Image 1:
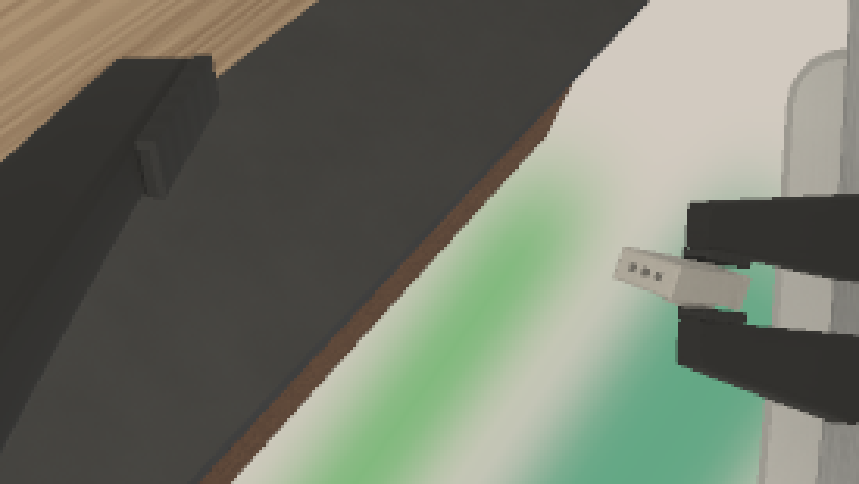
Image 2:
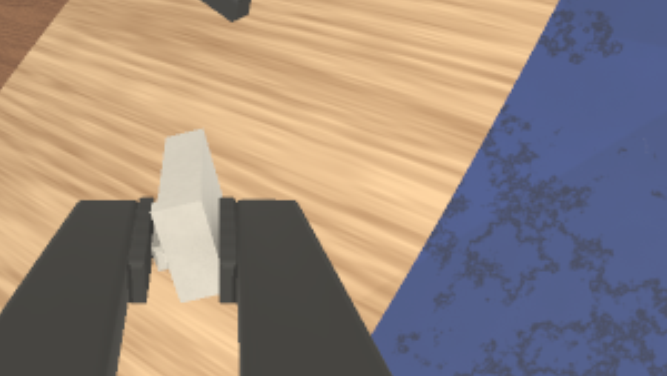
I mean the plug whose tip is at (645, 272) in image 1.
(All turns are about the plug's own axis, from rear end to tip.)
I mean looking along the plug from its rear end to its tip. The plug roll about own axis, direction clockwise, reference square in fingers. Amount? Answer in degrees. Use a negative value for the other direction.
-15
